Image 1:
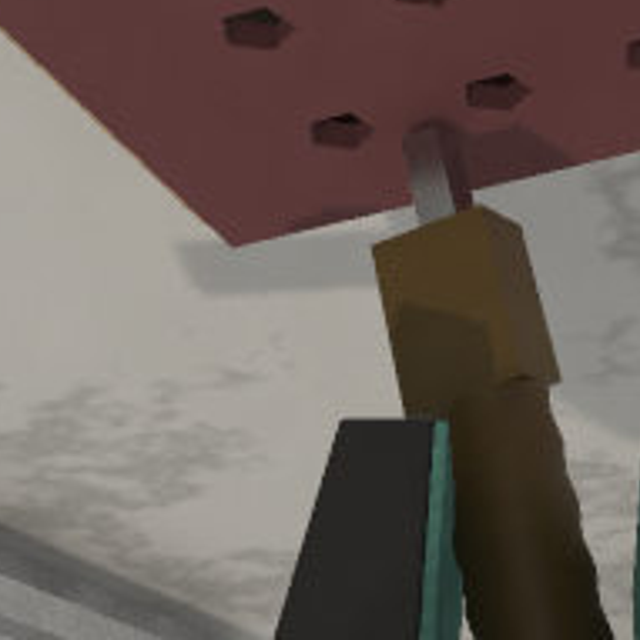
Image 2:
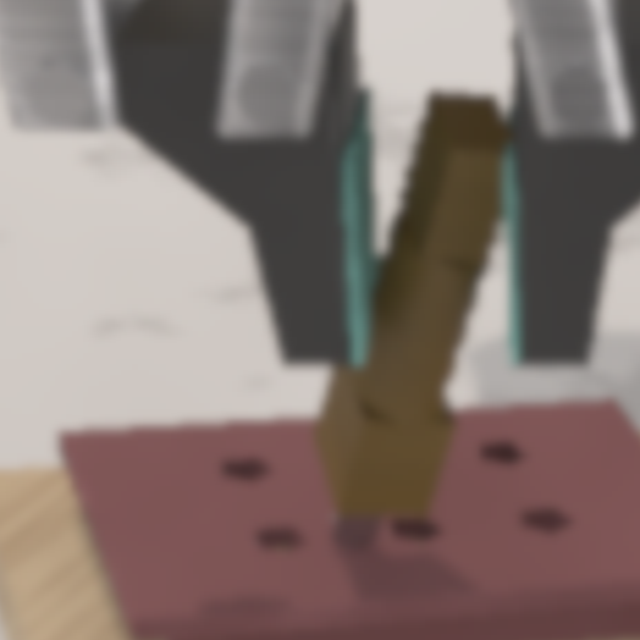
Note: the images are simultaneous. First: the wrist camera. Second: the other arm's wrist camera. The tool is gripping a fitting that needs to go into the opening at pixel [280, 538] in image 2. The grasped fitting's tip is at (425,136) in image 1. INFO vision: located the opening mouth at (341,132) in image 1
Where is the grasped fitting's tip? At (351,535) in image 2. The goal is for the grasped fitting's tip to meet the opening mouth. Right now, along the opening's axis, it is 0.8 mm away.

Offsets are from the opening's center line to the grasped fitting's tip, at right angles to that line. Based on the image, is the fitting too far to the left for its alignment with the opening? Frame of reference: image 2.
No

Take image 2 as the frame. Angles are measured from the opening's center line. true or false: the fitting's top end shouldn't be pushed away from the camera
false

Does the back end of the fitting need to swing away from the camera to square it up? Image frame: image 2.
Yes

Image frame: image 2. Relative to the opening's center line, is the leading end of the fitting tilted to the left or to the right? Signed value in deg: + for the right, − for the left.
-11

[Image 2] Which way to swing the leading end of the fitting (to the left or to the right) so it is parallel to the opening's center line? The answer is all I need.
right
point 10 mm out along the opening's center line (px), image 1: (335,270)
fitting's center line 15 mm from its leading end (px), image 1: (478,360)
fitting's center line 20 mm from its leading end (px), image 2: (405,356)
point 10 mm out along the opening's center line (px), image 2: (282,432)
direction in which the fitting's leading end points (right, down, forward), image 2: [-0.32, 0.67, 0.68]
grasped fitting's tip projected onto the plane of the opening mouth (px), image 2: (351,543)
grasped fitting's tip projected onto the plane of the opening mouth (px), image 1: (425,126)
